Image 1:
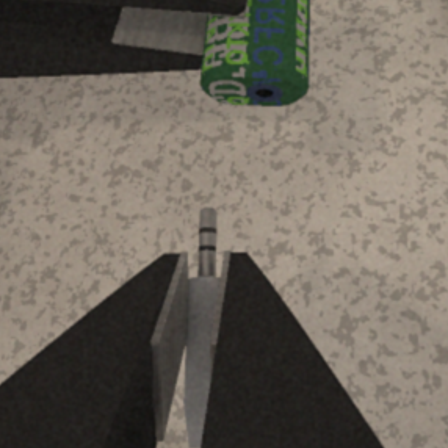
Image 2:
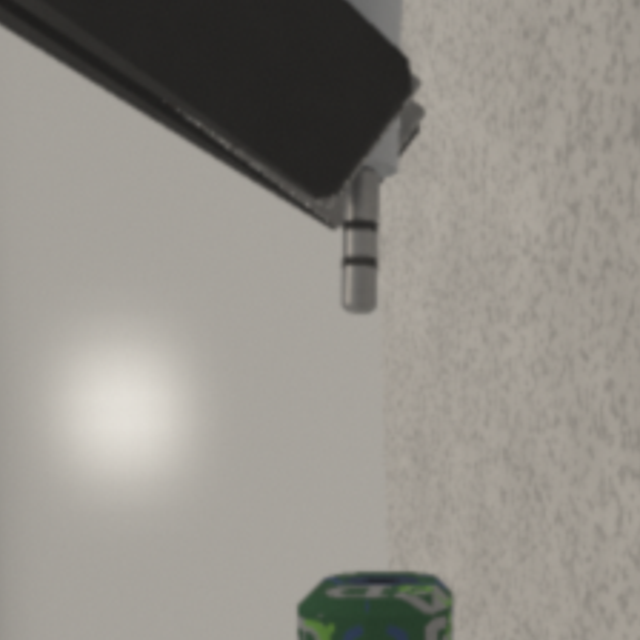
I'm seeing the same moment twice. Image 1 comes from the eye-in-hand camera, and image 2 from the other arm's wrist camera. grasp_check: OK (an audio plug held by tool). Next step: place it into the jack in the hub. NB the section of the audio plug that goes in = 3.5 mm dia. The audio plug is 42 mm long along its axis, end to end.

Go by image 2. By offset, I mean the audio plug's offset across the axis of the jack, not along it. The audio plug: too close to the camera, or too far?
Too close
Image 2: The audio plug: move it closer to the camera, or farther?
Farther
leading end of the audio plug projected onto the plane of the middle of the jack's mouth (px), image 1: [219, 88]
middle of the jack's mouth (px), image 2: [382, 580]
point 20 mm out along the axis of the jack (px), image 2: [381, 394]
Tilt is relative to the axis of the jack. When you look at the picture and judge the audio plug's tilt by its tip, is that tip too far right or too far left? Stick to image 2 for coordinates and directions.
The tip is too far left.
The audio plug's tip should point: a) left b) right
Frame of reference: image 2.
b
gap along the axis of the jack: 28 mm
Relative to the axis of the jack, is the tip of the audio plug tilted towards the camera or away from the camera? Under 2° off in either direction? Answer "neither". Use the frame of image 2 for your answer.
towards
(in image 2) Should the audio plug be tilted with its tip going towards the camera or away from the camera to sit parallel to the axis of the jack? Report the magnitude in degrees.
3.2° away
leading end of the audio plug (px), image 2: [358, 312]
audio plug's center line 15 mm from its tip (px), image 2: [362, 159]
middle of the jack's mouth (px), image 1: [264, 93]
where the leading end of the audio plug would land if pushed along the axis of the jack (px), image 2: [360, 594]
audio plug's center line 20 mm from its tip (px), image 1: [205, 312]
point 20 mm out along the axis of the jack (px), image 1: [260, 177]
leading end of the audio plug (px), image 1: [208, 209]
